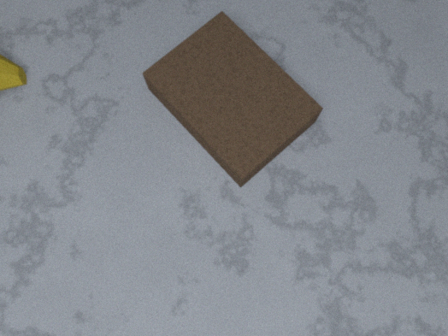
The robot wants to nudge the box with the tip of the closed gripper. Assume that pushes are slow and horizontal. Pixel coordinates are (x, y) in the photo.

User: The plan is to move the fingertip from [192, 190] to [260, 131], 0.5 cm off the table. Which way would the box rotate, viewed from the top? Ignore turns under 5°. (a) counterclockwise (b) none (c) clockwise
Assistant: a
